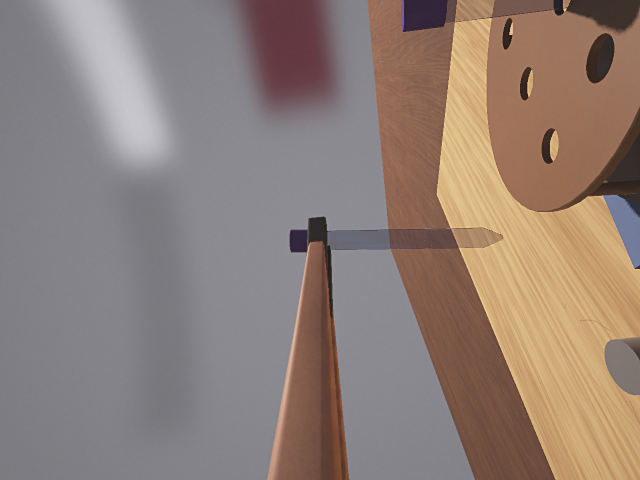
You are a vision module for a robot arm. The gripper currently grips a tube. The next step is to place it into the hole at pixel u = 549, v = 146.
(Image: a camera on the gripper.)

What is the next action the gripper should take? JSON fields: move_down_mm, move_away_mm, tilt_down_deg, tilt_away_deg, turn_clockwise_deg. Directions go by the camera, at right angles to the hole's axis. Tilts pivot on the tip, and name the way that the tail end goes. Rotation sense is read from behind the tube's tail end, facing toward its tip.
{"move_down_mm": -35.4, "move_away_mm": -20.9, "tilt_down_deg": 2, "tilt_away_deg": 1, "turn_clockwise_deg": 0}
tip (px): [502, 237]
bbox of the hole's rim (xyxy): [541, 128, 558, 164]
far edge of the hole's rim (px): [541, 149]
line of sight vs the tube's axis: 69 degrees
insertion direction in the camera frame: [0.99, -0.05, -0.14]
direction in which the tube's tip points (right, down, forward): [0.99, -0.02, -0.11]
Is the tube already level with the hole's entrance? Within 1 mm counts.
no
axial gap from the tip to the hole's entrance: 9.7 mm
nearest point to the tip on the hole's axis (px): [521, 148]
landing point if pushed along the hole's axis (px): [525, 236]
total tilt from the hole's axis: 2 degrees
